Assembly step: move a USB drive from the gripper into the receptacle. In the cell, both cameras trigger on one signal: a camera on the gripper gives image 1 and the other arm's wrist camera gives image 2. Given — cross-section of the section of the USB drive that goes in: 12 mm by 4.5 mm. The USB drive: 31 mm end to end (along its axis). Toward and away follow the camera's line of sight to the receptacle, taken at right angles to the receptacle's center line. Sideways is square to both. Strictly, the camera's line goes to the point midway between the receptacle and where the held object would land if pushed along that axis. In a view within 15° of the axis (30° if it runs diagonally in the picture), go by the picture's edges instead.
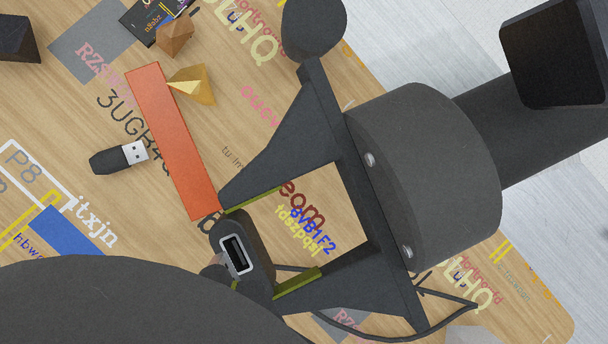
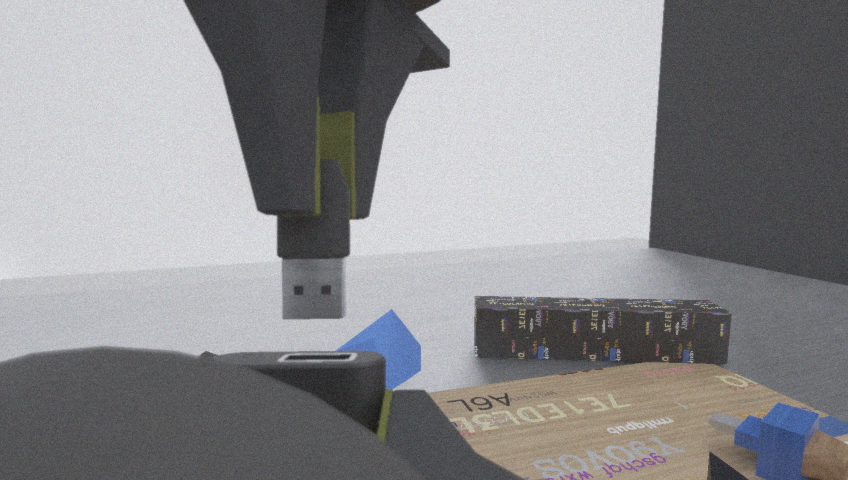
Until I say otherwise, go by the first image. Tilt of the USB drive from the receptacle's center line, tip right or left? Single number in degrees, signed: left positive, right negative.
0
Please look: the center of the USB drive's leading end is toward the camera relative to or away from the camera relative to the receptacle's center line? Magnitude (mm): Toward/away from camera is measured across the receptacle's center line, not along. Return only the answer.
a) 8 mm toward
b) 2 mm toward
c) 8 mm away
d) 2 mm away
d
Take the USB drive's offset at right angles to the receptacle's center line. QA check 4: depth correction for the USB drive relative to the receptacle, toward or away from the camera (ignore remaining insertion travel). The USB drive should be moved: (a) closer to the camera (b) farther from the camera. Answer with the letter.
a
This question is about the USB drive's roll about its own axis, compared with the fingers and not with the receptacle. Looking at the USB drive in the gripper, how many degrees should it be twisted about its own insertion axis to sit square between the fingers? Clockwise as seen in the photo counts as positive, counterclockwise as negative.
23°
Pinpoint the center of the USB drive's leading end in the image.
(227, 268)
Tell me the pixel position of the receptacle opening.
(236, 254)
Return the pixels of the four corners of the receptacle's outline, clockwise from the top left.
(221, 241), (235, 235), (250, 267), (237, 273)
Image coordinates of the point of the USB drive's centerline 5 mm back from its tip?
(224, 275)
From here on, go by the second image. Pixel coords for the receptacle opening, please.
(318, 357)
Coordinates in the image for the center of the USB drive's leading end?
(314, 317)
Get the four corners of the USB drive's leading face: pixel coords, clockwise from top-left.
(281, 319), (287, 316), (346, 315), (343, 318)
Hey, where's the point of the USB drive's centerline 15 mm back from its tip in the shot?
(314, 242)
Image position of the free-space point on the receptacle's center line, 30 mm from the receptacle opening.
(316, 203)
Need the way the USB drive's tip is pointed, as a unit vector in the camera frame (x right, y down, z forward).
[0.01, 1.00, -0.02]
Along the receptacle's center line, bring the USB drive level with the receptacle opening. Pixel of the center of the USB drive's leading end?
(315, 355)
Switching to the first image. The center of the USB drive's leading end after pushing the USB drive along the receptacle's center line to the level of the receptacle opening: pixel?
(231, 259)
